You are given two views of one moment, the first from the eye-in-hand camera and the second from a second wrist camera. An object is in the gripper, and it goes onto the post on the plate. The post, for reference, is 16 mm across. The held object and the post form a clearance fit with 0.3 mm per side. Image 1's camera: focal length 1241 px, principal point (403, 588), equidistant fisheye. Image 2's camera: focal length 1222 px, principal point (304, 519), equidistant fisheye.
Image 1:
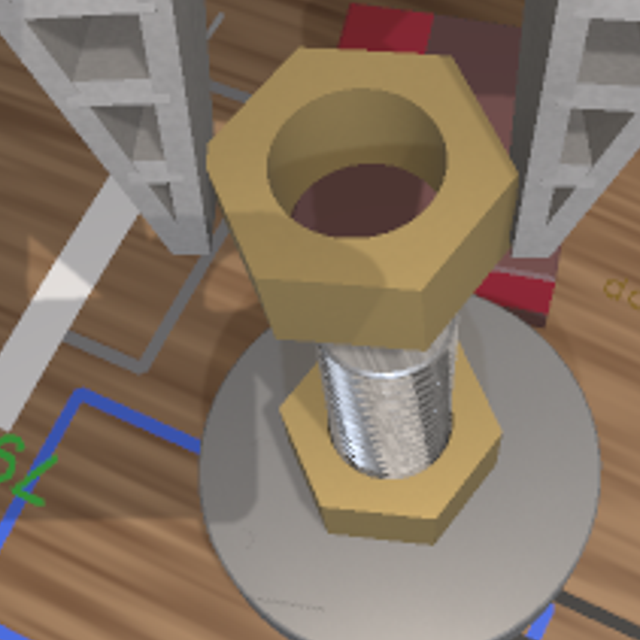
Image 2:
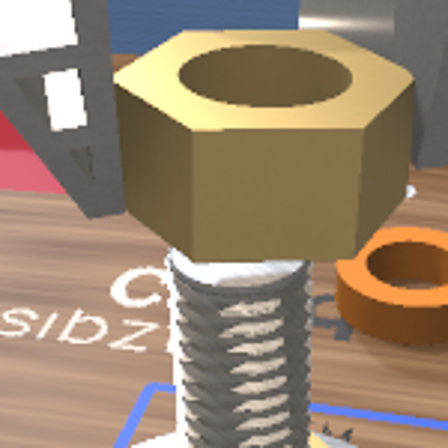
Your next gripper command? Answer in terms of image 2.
Tilt the object's rear end 2.2 deg left, pivoting on its leading end. Move the object 2.4 mm left and 4.4 mm away from the camera. Then guide it straight on.
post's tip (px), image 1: (384, 310)
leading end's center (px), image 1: (367, 231)
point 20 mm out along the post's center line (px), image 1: (379, 216)
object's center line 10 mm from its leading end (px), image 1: (359, 180)
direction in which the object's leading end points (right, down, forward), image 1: [0.05, 0.22, 0.97]
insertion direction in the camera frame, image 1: [0.01, 0.22, 0.98]
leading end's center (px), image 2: (261, 199)
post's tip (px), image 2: (239, 251)
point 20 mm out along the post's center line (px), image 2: (235, 78)
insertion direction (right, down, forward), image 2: [-0.01, 0.73, 0.68]
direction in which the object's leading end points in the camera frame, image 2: [-0.05, 0.74, 0.67]
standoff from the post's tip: 8.6 mm
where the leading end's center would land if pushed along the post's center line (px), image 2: (262, 272)
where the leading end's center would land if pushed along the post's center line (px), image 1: (370, 270)
